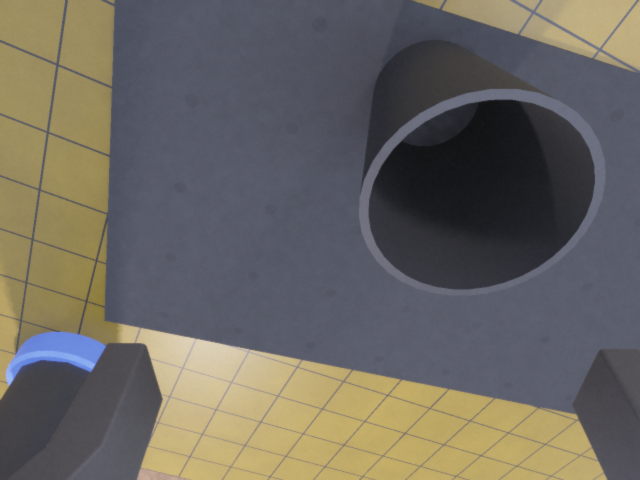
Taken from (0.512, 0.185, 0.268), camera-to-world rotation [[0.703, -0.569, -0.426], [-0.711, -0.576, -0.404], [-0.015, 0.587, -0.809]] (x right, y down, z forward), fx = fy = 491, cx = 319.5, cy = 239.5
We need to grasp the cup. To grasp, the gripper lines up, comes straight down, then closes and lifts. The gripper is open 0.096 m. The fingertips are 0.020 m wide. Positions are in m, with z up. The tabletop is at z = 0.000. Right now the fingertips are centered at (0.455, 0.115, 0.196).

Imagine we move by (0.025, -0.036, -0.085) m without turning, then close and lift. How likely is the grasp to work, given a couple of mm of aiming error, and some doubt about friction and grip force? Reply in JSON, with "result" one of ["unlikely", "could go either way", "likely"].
{"result": "could go either way"}
